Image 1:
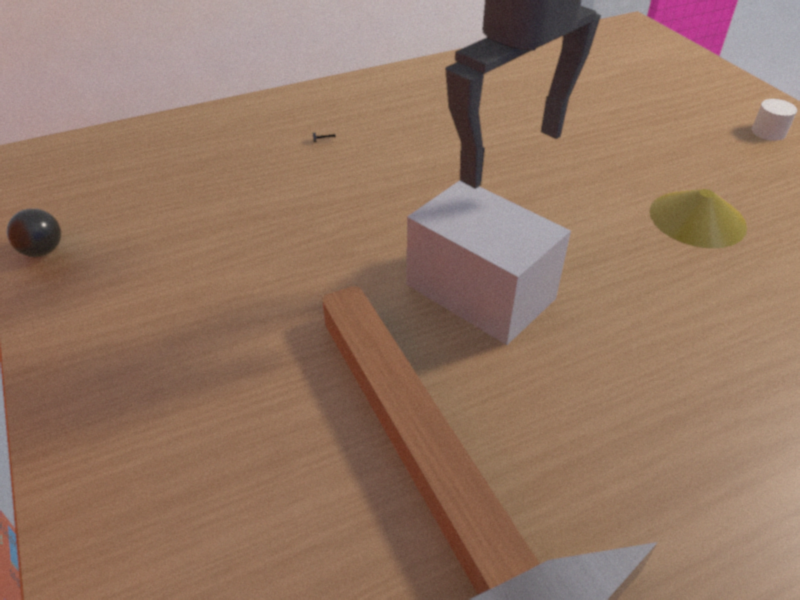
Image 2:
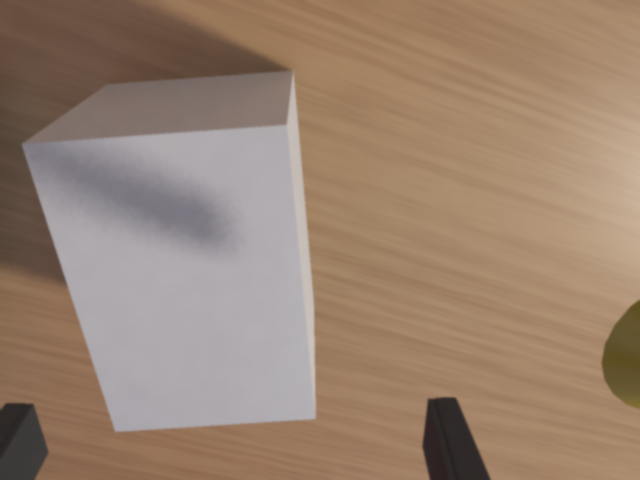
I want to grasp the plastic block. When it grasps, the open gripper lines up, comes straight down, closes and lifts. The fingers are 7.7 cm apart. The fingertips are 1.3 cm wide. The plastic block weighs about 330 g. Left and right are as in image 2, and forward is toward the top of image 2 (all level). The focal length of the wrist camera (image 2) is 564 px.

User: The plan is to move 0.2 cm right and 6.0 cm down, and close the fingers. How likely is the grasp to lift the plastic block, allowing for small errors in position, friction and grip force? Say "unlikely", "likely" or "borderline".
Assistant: unlikely

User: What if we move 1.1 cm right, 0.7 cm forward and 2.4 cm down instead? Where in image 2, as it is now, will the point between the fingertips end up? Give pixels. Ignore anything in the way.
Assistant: [289, 325]

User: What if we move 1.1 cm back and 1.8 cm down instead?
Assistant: [246, 401]

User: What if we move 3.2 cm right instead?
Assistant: [394, 422]

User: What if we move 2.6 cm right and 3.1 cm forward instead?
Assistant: [366, 295]

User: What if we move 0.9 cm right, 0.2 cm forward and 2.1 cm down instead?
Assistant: [284, 352]
